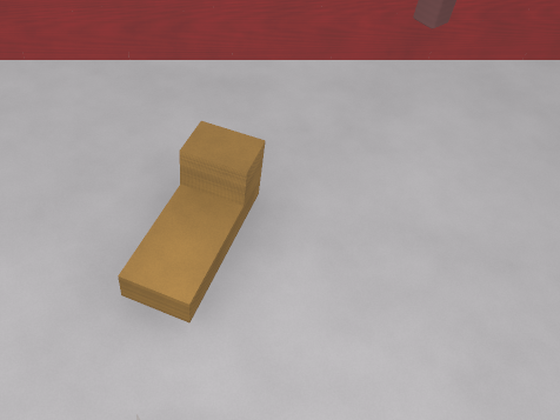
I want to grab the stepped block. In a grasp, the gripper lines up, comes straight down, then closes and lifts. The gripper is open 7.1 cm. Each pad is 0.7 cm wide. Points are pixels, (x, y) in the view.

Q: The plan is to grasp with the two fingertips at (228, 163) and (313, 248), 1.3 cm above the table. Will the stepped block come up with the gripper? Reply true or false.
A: false
